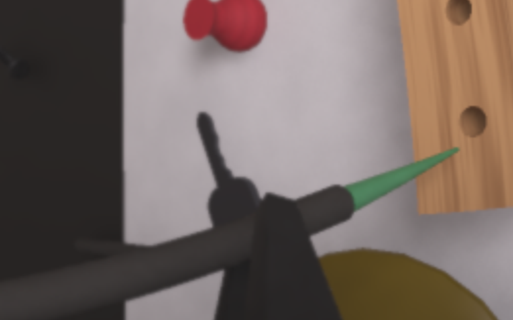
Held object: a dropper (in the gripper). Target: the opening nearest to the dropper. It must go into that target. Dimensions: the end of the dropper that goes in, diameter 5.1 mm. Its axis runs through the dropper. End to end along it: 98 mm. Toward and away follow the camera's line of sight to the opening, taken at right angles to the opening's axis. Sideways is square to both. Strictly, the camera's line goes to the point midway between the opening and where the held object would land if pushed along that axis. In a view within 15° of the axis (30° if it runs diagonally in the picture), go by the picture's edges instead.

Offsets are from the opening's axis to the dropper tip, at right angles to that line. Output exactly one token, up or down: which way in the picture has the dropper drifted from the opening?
down
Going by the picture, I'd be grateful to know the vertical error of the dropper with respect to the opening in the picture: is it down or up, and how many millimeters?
Down, 5 mm
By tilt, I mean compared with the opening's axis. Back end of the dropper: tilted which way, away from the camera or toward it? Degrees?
Away from the camera, 7°
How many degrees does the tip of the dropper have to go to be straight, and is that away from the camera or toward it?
7°, away from the camera
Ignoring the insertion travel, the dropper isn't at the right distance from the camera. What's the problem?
It's too far from the camera.
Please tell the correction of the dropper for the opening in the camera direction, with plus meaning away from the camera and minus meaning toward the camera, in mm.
-3 mm
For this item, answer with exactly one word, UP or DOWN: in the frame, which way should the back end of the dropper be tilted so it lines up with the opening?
UP
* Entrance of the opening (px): [472, 121]
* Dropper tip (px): [457, 149]
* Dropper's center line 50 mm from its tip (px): [261, 233]
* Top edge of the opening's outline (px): [470, 106]
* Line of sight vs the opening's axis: 29°
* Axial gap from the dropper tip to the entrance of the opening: 1 mm
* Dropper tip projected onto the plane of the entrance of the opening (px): [460, 148]
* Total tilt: 12°
